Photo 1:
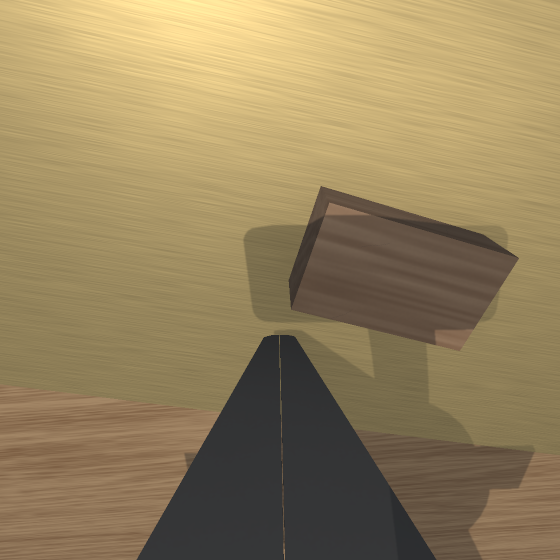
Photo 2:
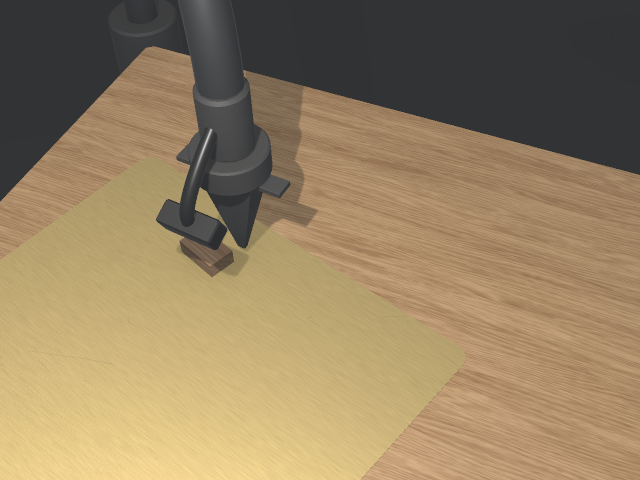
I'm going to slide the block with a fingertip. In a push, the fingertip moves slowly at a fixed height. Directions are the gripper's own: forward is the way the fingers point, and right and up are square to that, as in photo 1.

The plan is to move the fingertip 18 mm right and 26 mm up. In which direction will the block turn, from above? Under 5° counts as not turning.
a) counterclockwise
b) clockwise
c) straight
b
